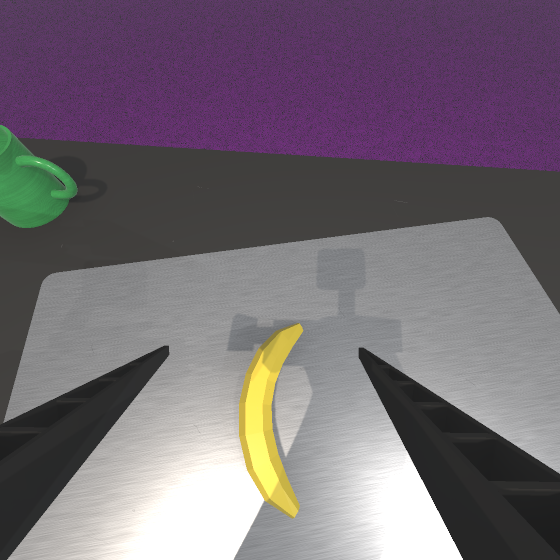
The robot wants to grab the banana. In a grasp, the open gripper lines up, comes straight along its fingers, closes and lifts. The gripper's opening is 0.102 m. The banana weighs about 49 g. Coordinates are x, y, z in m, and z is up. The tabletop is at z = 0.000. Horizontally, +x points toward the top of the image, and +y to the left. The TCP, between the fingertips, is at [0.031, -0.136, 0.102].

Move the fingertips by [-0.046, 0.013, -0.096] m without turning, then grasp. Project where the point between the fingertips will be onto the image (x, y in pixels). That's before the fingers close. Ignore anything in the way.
[252, 433]

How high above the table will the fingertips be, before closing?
0.006 m

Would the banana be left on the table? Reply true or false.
false
